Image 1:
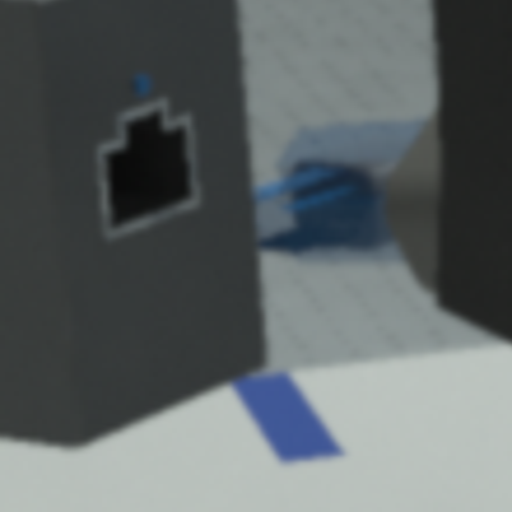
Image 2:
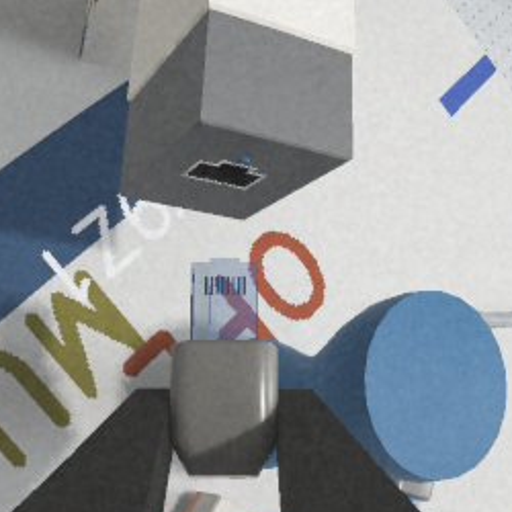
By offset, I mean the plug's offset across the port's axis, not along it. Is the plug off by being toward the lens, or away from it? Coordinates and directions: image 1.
Away from the lens, 1.8 mm.
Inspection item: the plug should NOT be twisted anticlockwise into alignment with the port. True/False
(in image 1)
True
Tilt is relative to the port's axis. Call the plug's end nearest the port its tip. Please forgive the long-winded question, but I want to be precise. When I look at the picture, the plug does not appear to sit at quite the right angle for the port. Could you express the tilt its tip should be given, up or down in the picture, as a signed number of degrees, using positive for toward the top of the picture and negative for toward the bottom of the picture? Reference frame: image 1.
+6°
